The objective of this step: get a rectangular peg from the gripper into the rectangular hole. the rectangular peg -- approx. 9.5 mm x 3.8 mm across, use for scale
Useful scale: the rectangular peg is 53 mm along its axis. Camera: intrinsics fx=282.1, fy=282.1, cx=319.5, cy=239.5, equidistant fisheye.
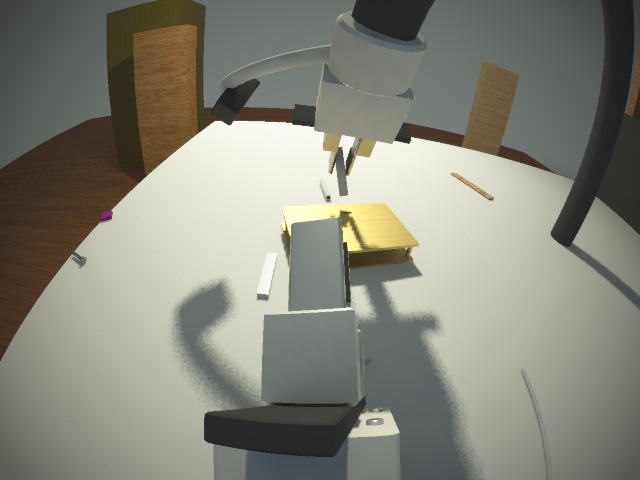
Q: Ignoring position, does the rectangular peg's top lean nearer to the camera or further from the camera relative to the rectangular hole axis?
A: further
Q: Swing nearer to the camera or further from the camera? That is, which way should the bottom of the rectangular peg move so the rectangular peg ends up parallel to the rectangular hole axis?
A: further
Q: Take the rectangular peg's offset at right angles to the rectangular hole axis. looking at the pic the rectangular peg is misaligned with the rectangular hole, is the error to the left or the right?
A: to the left
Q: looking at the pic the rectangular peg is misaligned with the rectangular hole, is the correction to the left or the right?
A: to the right
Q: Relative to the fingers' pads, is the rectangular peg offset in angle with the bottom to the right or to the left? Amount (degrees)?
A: 16° right
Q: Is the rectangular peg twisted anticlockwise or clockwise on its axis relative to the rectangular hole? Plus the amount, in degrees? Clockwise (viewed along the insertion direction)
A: Unclear from this view: somewhere between 34° clockwise and 19° anticlockwise. I'd look again from closer, or from another side.
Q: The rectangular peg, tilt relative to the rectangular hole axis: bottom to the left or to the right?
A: right
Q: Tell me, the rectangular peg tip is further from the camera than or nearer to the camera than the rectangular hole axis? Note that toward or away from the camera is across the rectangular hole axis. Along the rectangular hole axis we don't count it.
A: further
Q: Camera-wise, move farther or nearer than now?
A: Nearer
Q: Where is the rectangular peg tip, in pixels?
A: (343, 195)
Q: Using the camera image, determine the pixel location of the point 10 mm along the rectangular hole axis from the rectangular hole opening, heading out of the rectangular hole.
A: (348, 204)
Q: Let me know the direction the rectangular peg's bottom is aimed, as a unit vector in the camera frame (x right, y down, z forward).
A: [0.14, 0.94, 0.32]
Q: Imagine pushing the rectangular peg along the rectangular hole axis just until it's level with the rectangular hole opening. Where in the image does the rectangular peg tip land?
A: (342, 206)
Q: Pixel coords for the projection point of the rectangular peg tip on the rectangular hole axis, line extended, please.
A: (349, 201)
